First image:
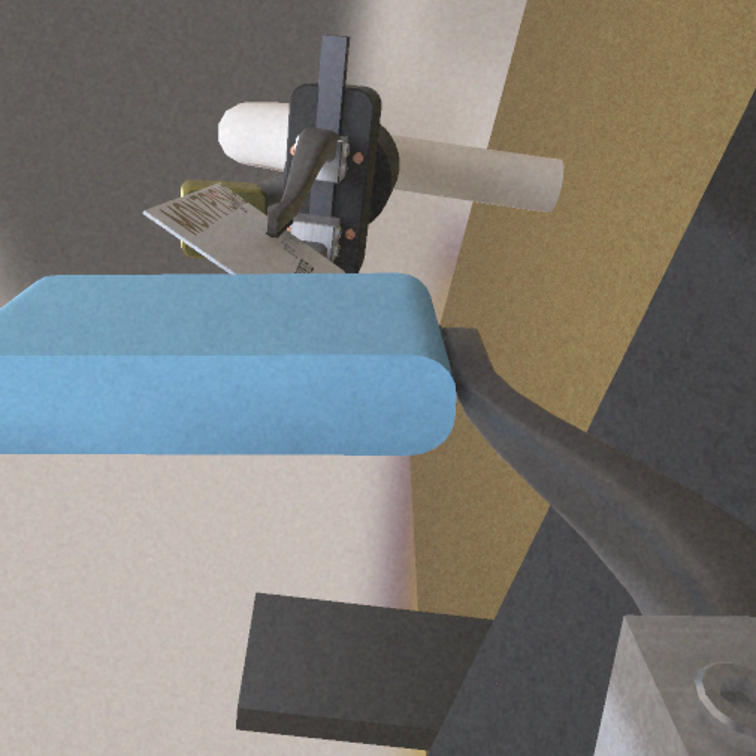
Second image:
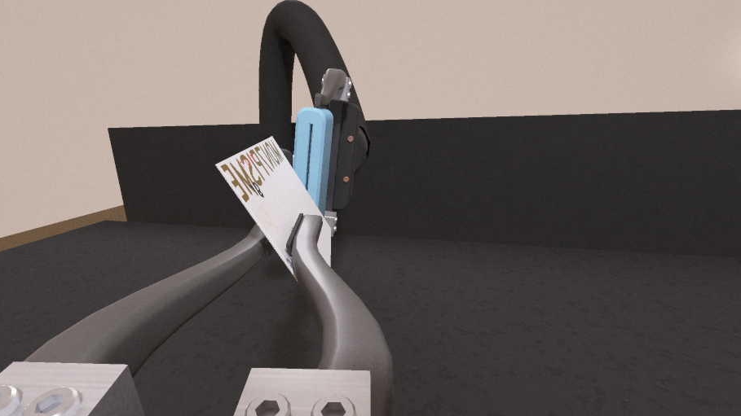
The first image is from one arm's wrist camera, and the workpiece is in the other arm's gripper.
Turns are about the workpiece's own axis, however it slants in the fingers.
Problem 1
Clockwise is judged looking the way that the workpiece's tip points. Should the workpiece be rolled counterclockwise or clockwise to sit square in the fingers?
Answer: clockwise
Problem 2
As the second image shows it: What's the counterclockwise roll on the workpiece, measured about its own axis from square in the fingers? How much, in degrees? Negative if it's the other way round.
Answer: +30
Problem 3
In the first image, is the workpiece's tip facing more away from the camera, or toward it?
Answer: toward
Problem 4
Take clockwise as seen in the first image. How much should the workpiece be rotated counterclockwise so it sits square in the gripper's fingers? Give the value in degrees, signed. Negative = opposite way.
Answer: +30
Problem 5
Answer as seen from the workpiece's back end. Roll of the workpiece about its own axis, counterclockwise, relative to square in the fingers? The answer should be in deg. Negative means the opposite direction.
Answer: +30
